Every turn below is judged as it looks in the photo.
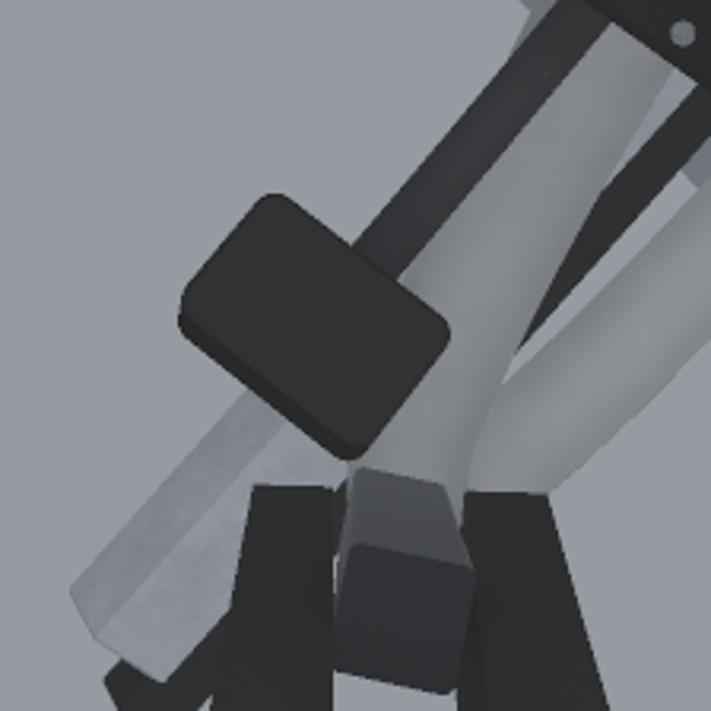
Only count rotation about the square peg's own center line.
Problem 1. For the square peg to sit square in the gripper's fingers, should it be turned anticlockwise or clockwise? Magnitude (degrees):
10° anticlockwise
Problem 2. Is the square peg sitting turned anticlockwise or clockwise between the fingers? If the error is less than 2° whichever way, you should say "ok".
Clockwise
